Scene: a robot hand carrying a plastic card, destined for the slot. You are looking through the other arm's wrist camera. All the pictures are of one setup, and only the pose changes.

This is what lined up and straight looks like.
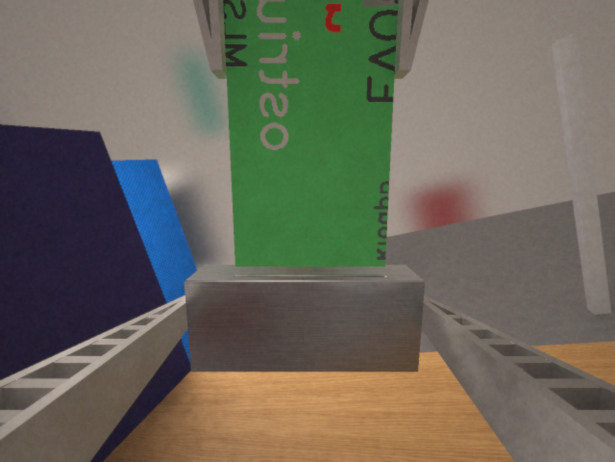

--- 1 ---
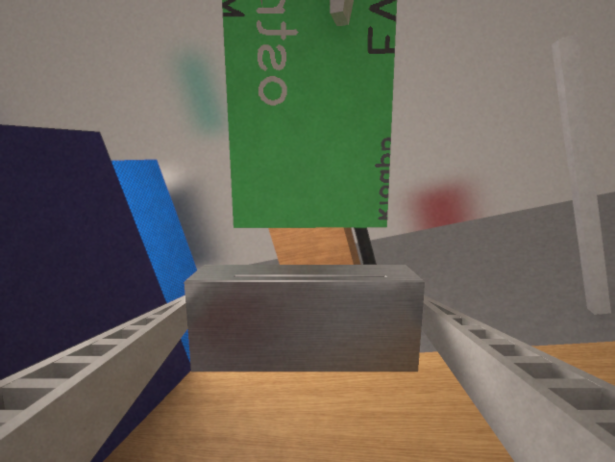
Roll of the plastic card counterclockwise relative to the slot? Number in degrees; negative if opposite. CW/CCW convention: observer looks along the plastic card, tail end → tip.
0

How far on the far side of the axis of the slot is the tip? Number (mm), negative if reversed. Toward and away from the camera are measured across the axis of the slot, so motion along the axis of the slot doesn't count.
-0.1

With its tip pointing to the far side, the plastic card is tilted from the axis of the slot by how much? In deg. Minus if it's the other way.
0

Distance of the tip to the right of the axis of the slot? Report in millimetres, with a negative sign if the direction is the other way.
0.0
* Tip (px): [310, 227]
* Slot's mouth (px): [310, 276]

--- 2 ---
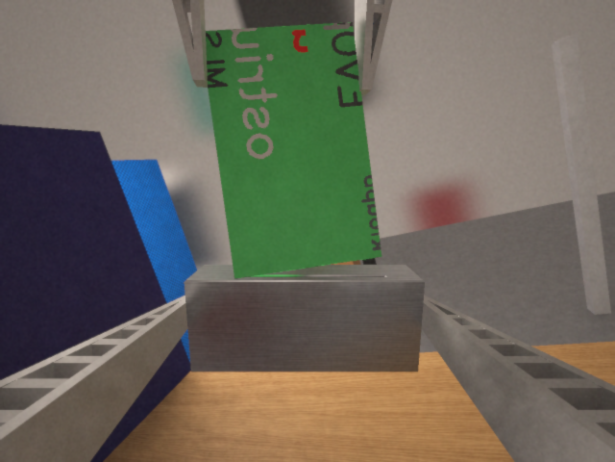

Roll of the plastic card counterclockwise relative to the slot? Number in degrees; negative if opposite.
7

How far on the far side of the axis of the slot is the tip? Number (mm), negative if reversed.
0.2

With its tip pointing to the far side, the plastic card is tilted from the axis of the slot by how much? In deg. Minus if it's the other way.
-8

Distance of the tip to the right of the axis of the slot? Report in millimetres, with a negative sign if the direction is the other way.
0.0
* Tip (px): [310, 267]
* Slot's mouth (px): [310, 276]

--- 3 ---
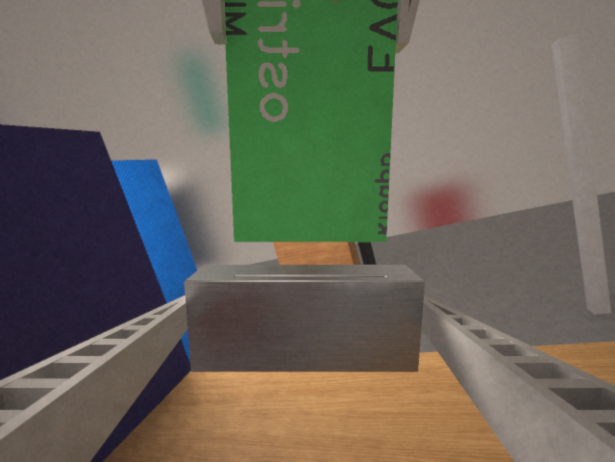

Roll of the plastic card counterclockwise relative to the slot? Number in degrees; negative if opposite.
0

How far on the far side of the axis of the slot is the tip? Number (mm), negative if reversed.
-0.2

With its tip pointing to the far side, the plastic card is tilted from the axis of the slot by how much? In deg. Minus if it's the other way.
0

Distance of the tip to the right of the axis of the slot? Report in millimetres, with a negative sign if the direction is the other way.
0.0
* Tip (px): [310, 241]
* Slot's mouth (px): [310, 276]

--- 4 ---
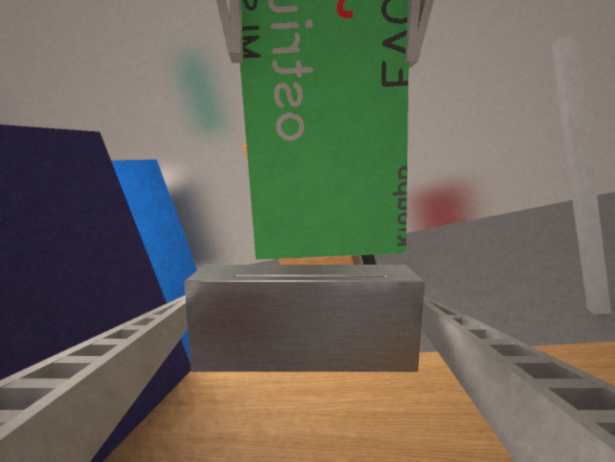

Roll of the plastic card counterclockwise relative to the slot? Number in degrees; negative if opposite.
0

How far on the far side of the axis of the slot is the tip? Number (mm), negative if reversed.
0.6

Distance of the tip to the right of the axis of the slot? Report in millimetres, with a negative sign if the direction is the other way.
7.3
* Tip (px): [330, 256]
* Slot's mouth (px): [310, 276]

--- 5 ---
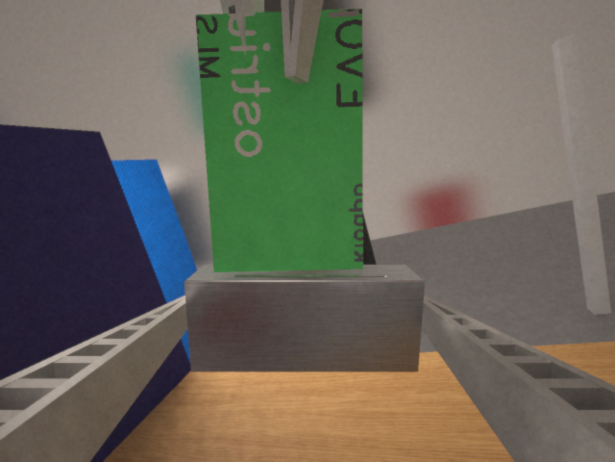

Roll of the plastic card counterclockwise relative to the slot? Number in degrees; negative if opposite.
-1

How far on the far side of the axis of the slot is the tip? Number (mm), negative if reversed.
0.3

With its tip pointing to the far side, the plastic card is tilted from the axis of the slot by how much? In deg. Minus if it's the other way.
-3

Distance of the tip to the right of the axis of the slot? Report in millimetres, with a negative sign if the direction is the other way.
-7.9
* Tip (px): [288, 270]
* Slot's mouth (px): [310, 276]

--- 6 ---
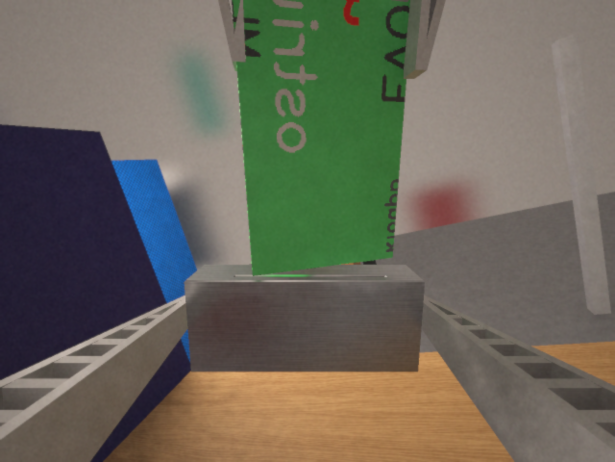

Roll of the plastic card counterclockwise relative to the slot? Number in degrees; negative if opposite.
16

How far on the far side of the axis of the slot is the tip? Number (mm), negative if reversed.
1.8

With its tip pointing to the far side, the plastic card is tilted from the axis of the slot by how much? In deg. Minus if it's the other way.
7

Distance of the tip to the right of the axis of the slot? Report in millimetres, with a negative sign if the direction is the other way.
6.1
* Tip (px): [326, 266]
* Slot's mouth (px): [310, 276]

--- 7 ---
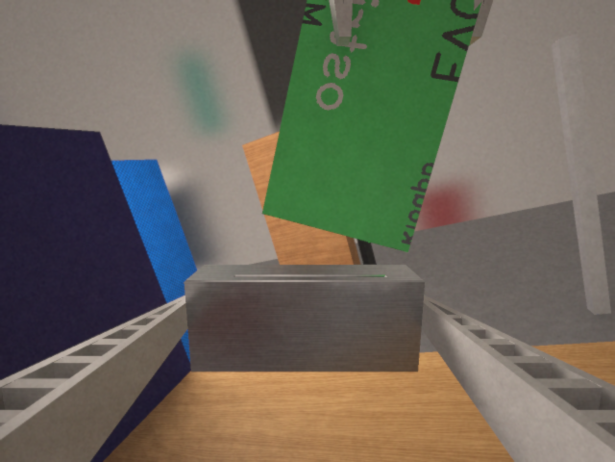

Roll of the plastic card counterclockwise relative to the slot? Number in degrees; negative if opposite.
-13

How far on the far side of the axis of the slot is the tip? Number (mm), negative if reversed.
1.7

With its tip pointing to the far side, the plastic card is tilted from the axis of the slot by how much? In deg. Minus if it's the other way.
-2

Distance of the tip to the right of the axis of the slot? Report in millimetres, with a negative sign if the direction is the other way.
7.7
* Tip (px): [331, 232]
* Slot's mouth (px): [310, 276]
